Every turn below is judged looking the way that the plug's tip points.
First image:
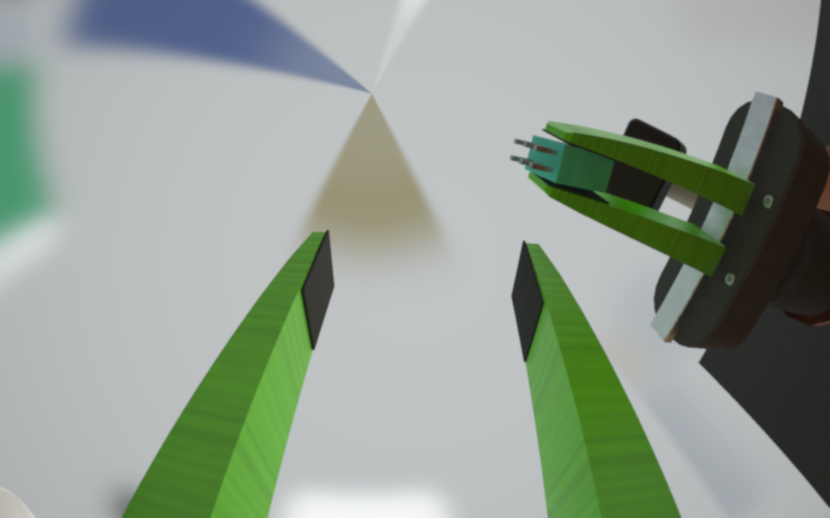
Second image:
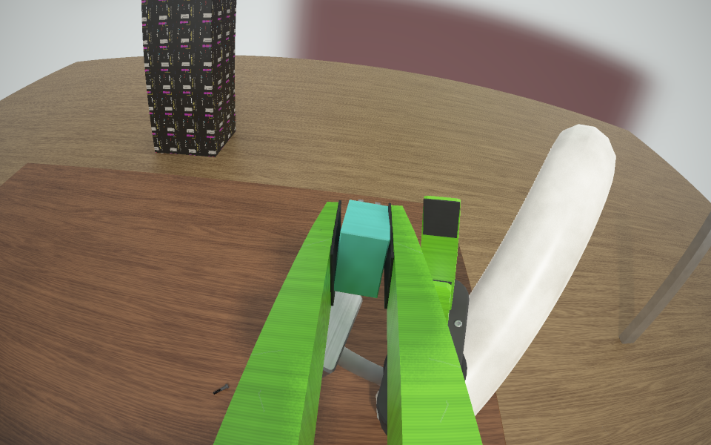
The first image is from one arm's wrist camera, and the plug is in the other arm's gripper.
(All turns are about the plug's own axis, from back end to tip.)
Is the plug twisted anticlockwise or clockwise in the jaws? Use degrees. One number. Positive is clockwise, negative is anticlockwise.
6
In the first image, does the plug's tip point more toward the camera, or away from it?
Toward
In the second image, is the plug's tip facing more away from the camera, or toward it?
Away
